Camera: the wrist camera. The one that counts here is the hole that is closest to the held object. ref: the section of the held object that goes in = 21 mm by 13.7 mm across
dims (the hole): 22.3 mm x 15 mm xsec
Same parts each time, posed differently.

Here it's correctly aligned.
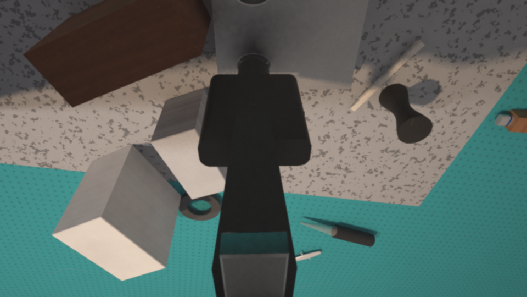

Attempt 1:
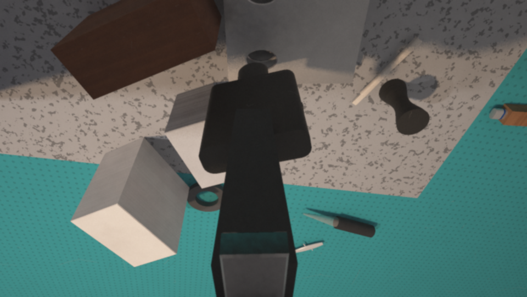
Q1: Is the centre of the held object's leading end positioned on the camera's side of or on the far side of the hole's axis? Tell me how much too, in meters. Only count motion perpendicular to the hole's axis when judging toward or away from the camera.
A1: 0.0017 m to the camera's side
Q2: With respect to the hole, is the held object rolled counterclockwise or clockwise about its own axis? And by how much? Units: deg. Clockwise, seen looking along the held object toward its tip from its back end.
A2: 13° counterclockwise
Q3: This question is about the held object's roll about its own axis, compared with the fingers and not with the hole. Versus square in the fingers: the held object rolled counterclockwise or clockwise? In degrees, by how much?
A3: 13° counterclockwise

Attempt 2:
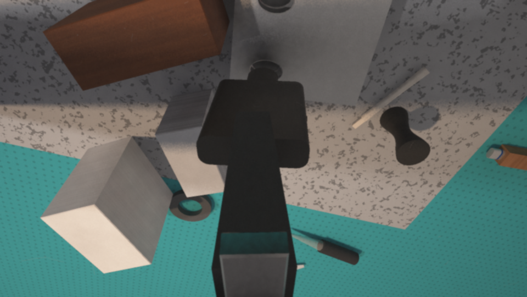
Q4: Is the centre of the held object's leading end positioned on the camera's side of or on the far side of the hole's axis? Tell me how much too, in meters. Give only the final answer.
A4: 0.0008 m to the far side
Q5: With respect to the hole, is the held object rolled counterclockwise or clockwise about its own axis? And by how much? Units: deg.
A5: 6° counterclockwise
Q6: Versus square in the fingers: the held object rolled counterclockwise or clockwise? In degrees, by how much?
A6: 0°

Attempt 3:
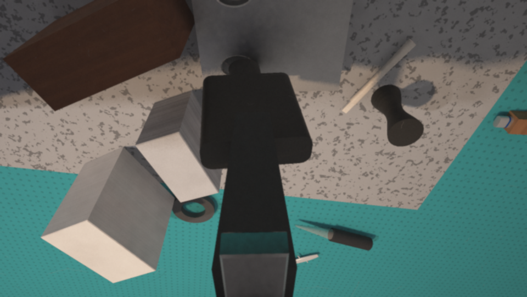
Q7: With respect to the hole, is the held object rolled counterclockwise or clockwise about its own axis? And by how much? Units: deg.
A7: 1° clockwise
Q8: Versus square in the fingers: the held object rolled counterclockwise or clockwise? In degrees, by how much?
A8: 0°
